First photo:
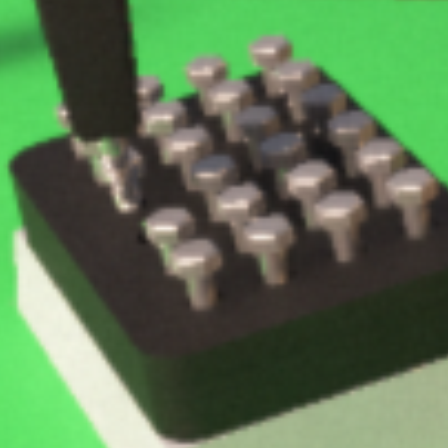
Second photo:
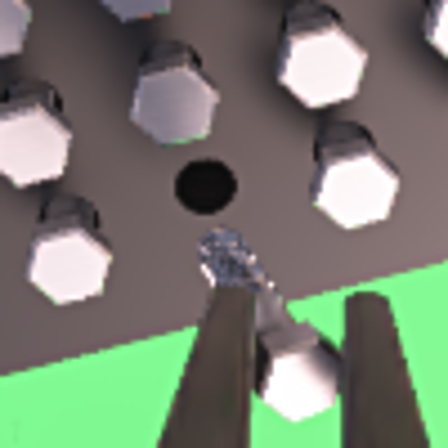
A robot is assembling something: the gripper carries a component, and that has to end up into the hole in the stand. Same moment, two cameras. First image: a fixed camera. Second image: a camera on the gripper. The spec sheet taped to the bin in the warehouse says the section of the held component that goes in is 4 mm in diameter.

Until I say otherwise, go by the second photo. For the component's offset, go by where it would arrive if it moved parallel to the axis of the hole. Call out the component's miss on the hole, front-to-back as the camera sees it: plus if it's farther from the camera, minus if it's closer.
+2 mm
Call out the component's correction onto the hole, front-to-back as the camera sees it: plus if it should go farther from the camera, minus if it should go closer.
-2 mm
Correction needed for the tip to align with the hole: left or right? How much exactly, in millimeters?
0 mm
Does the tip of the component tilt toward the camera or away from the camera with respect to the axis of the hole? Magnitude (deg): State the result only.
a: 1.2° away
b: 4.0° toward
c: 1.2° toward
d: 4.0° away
b
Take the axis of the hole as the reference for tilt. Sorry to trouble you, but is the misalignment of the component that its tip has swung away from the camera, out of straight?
No
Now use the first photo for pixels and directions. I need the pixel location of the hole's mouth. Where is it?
(154, 235)
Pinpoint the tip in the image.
(130, 200)
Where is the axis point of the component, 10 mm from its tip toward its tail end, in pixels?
(114, 149)
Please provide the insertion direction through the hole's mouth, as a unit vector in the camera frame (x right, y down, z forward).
[0.19, 0.86, 0.48]
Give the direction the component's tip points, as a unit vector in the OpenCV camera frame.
[0.21, 0.71, 0.67]
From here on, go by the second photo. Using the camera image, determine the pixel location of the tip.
(219, 247)
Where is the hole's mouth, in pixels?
(205, 186)
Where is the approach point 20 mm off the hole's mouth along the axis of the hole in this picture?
(220, 301)
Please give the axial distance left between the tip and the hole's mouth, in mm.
7 mm
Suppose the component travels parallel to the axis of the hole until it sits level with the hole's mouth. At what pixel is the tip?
(214, 210)
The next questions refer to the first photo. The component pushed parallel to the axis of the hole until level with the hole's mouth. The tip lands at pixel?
(139, 240)
